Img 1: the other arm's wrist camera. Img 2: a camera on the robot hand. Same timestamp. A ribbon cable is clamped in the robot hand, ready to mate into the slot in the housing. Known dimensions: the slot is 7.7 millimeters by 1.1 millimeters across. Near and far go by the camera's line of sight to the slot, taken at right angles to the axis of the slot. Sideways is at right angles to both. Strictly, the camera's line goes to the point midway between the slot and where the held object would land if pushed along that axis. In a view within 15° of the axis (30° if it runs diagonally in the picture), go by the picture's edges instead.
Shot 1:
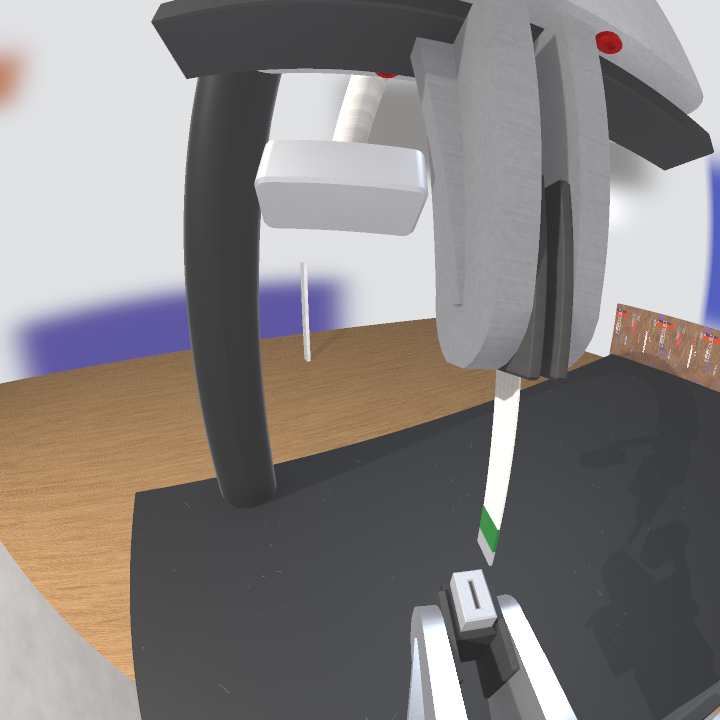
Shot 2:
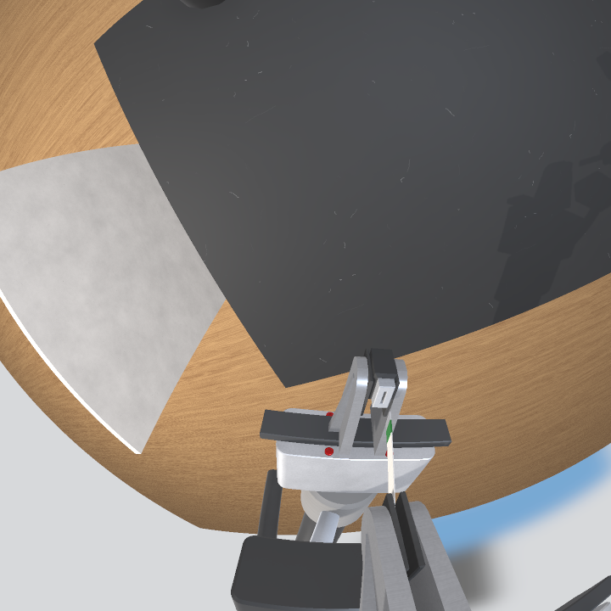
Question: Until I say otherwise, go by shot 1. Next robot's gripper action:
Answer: Tilt the ribbon cable's rear end 5.2° right, pivoting on its tip. Roll it 3.4° clockwise, as seen from its rear end. Shift the ribbon cable 1.3 mm right and 1.9 mm towards the camera. Then push it straight in.
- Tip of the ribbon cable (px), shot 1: (484, 552)
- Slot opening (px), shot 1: (474, 593)
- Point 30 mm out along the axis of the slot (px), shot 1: (511, 492)
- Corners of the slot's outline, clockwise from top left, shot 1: (468, 580), (473, 579), (481, 607), (476, 608)
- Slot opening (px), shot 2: (383, 398)
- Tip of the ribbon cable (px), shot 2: (388, 417)
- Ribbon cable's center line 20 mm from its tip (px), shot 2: (390, 461)
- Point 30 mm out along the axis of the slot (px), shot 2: (392, 460)
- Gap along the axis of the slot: 12.0 mm
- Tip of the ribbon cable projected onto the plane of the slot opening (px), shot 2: (384, 394)
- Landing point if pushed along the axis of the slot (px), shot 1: (472, 585)
